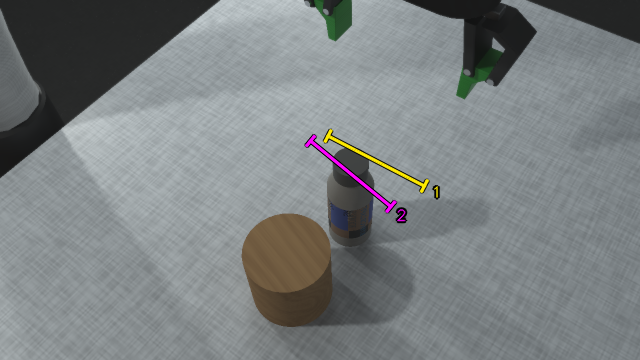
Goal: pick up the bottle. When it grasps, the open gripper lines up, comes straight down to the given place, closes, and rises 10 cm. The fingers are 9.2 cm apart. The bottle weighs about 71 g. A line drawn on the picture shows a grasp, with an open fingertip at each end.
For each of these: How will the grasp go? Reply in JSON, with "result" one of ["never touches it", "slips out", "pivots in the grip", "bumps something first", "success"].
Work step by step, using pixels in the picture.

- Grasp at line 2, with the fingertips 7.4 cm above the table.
Open fingertips: (310, 140) and (390, 206)
Way in: clear.
The fingers overlap it by 2.6 cm from their tips.
Width at the pads: 3.5 cm
Once gripped, the pads press on it about 20° from head-on.
Weight: about 71 g
Center of mass: (350, 200), 0.5 cm horizontally from the middle of where it's gripped
The pads can hold that.
Answer: {"result": "success"}
